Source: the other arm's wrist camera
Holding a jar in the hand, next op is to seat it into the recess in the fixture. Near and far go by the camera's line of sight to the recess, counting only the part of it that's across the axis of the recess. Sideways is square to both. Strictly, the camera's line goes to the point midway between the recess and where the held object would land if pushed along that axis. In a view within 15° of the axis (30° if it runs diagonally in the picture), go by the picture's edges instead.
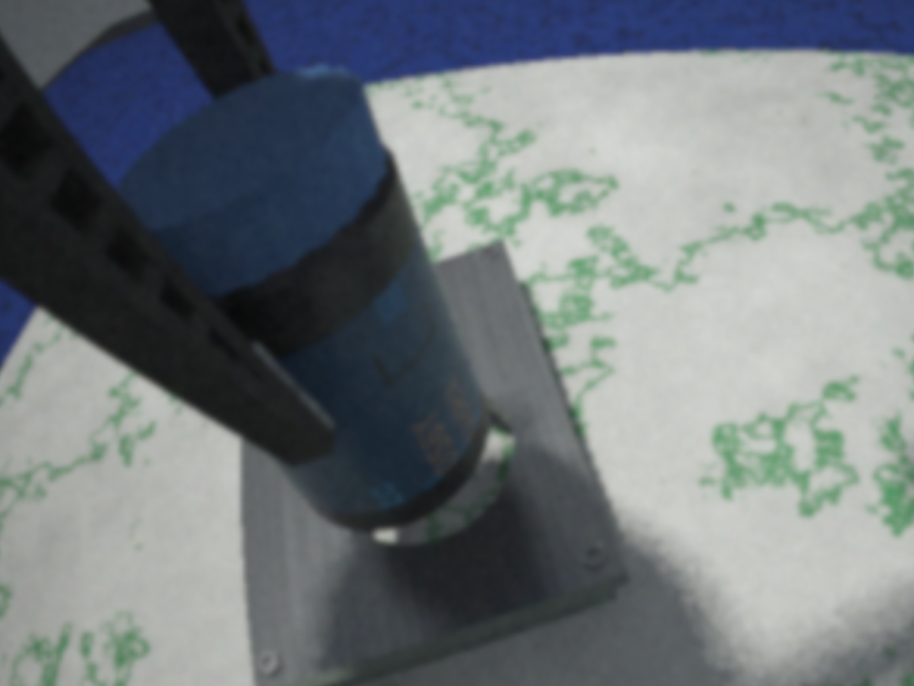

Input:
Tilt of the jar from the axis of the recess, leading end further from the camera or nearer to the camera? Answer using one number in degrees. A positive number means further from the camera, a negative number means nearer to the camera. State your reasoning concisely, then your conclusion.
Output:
Leading end at (393, 445)
50 mm back along its center line: (293, 268)
If it were straight, that would be at (291, 274)
The difference has a component of 4.0 px further from the camera
At about 3.3 px/mm, that's 4.0 / 3.3 = 1.2 mm
Its back end leans asin(1.2 / 50) = 1° that way, so its leading end points nearer to the camera
So: -1
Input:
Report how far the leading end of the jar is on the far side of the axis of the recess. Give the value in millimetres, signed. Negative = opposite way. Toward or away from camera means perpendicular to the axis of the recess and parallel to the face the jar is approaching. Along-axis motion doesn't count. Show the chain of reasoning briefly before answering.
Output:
Leading end at (393, 445), recess at (422, 458)
Gap along the axis ≈ 20.3 mm
Pushed straight in, it lands at (424, 492)
Its miss has a component of 29.8 px nearer to the camera
Scale that way ≈ 3.33 px/mm
Offset = 29.8 / 3.33 = 8.9 mm
So: -8.9
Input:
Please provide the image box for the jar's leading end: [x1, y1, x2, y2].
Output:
[310, 372, 482, 528]
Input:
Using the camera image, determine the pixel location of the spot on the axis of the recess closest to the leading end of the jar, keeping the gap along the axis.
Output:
(392, 408)
